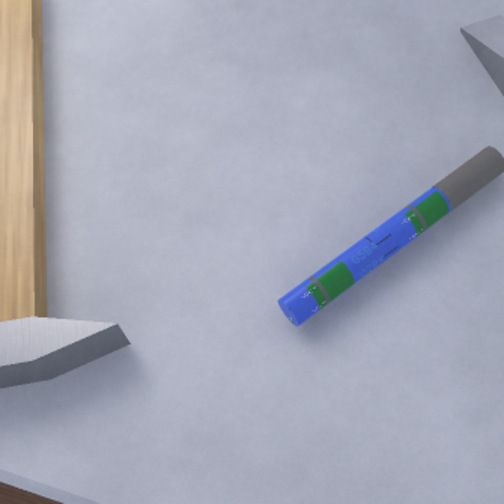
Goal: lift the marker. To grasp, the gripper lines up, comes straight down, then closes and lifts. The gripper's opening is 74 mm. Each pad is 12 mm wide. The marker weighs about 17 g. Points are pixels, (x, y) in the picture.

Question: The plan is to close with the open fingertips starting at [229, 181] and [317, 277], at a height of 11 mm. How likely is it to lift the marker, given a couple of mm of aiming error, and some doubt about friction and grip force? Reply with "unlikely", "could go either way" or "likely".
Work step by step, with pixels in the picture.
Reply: Way in: a finger hits the marker at [328, 272].
Answer: unlikely
